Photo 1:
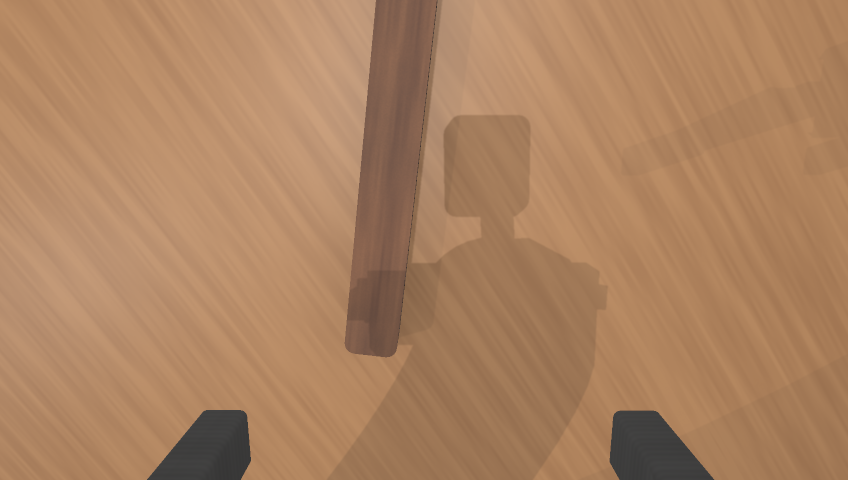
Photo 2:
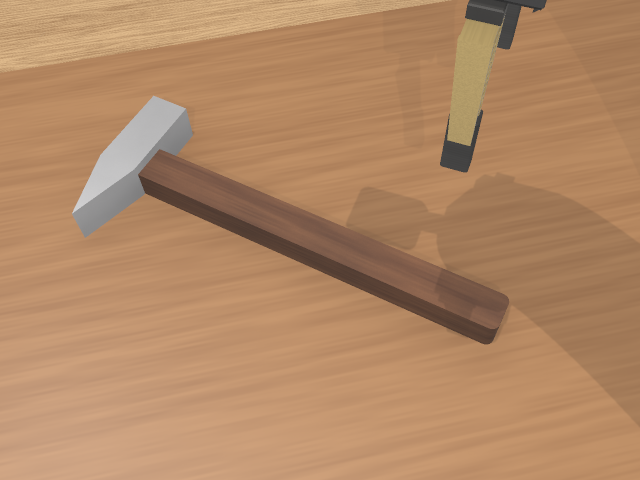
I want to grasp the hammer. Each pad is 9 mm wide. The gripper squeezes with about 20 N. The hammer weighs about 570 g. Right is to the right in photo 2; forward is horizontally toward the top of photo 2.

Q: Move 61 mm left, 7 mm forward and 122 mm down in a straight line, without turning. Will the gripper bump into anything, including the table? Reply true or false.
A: false
